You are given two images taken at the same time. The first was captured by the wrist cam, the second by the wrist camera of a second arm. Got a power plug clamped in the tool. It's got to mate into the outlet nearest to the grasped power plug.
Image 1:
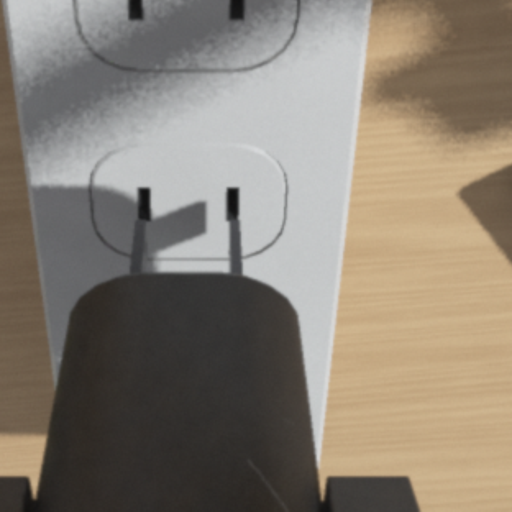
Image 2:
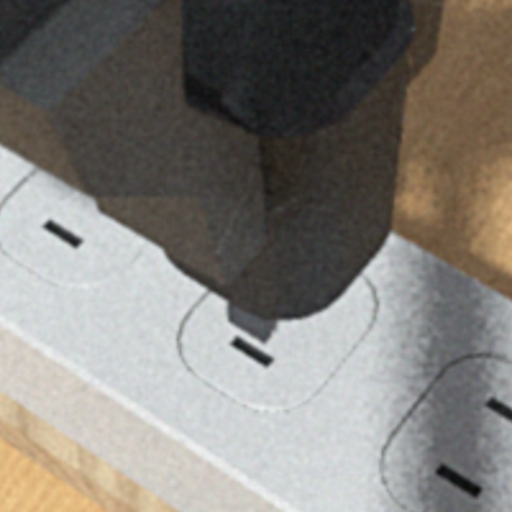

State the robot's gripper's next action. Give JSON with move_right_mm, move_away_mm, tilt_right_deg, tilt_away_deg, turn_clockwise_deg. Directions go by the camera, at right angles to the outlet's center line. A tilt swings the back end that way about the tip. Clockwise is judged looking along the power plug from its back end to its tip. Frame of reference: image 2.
{"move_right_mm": 0.2, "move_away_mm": -0.1, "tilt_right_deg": 0, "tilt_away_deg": 0, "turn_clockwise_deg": 0}
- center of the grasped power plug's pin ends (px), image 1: (187, 234)
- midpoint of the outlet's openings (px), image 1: (188, 204)
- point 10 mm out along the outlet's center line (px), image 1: (187, 263)
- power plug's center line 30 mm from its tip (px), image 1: (181, 478)
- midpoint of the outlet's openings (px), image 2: (278, 320)
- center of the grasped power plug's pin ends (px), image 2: (276, 299)
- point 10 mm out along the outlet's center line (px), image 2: (277, 279)
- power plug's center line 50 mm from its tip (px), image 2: (271, 23)
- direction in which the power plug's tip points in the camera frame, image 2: [-0.02, 0.44, 0.90]
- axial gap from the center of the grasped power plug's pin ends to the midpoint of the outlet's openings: 5 mm
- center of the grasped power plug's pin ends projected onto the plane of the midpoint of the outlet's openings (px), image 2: (277, 320)
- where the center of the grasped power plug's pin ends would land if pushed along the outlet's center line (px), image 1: (188, 205)

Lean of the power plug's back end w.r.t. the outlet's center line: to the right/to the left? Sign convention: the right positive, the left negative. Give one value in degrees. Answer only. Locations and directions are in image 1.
0
